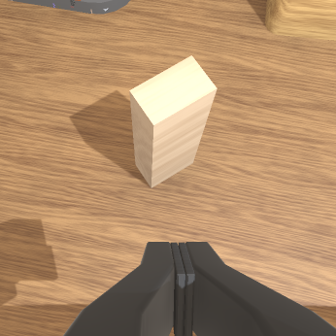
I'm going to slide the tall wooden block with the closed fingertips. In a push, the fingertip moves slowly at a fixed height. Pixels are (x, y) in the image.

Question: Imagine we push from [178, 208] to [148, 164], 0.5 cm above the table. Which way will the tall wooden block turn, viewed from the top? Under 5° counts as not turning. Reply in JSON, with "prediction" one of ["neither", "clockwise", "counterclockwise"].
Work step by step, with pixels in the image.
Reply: In the image, it goes mostly up.
The center of mass is at [167, 134]. Projected to the push's height, it's at [164, 161].
The push's line passes left of the center of mass.
Pushing up, left of the center of mass, turns it clockwise.
Answer: {"prediction": "clockwise"}
